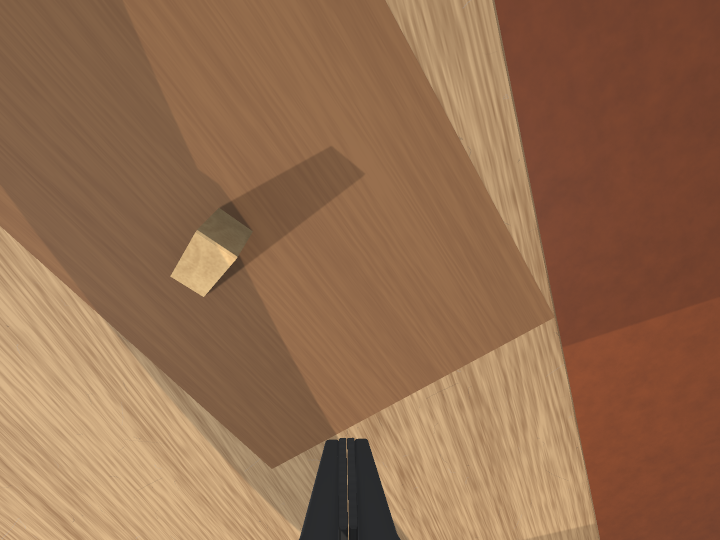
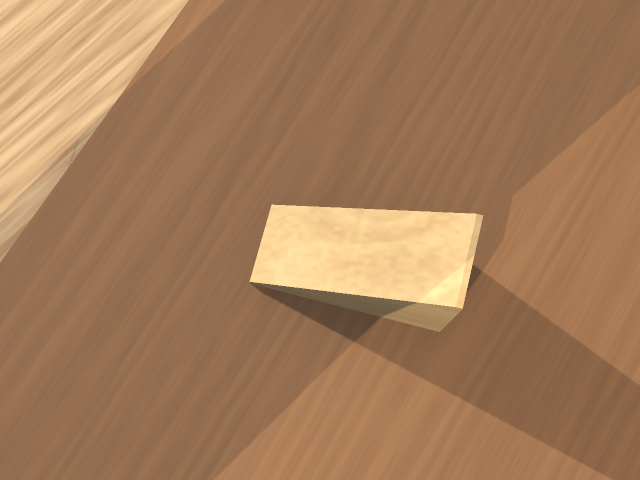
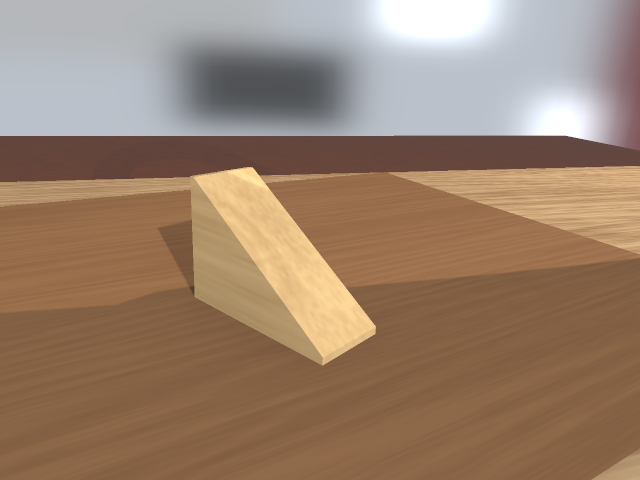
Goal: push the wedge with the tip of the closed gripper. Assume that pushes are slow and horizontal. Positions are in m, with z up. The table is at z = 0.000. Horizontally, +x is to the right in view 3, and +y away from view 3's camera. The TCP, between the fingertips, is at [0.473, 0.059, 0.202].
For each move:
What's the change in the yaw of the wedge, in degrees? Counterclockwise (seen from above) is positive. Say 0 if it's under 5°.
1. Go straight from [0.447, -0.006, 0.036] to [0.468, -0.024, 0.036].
0
